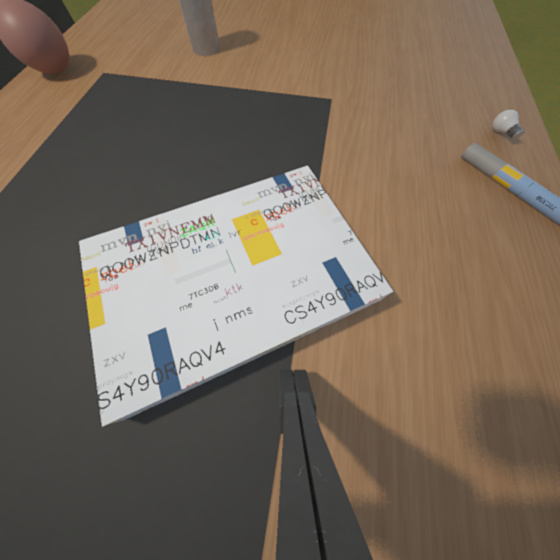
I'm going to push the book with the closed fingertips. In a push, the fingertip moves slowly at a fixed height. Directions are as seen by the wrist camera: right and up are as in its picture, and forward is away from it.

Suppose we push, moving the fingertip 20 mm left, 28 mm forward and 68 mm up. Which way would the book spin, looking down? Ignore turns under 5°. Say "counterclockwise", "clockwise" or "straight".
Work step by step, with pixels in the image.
The push goes from (293, 380) to (267, 283).
In the image, it goes mostly up.
The center of mass is at (232, 271).
The push's line passes right of the center of mass.
Pushing up, right of the center of mass, turns it counterclockwise.
Answer: counterclockwise

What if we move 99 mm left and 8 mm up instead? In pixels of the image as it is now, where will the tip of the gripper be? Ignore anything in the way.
(152, 369)

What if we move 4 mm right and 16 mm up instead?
(299, 356)

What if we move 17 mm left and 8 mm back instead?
(267, 385)

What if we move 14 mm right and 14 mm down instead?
(313, 400)
